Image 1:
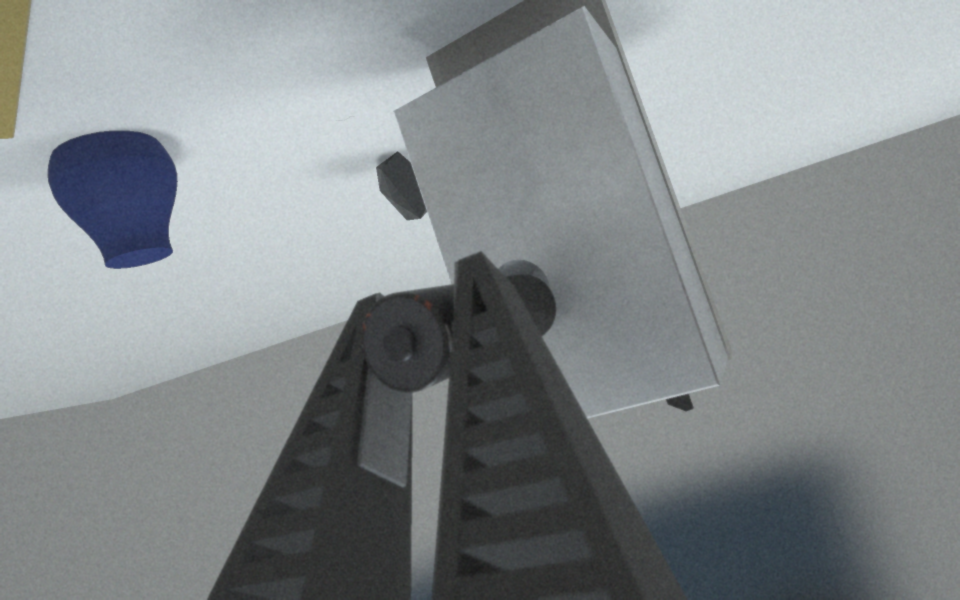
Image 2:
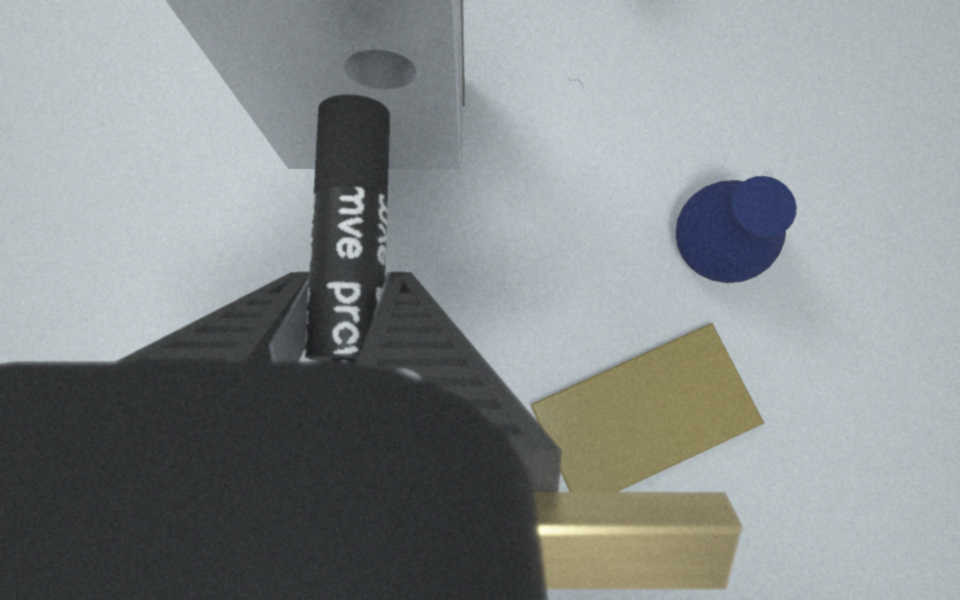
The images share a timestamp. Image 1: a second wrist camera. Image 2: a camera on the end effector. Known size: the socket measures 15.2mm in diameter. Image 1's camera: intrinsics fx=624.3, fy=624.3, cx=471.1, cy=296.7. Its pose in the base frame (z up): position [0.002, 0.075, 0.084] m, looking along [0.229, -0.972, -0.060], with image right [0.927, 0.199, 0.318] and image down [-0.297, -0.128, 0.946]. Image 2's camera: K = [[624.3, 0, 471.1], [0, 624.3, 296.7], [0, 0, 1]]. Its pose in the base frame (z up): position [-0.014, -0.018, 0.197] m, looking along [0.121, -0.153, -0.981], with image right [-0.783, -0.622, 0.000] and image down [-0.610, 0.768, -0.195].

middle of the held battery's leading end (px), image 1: (524, 307)
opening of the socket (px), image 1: (519, 292)
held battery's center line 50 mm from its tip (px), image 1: (402, 343)
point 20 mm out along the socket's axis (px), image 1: (484, 299)
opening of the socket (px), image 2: (380, 70)
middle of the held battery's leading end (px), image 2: (354, 111)
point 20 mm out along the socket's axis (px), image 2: (377, 159)
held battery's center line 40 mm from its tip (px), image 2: (346, 306)
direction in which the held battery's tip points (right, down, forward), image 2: [0.00, -0.98, 0.20]
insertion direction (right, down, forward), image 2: [0.00, -0.98, 0.20]
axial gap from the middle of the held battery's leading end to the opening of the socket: 11.4 mm
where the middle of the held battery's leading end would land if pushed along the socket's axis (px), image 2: (356, 59)
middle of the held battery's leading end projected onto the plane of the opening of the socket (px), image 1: (541, 302)

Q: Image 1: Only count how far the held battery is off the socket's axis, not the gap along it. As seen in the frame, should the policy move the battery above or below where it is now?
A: Above

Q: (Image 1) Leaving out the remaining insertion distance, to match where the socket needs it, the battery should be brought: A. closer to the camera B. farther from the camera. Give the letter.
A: B

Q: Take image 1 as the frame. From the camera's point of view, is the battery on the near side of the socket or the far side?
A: The near side.

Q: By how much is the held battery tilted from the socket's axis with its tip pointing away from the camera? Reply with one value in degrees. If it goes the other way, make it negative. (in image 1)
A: 0

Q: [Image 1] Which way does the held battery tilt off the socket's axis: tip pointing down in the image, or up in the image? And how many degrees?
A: 0°

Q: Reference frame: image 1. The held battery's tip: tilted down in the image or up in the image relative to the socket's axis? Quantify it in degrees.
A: 0°
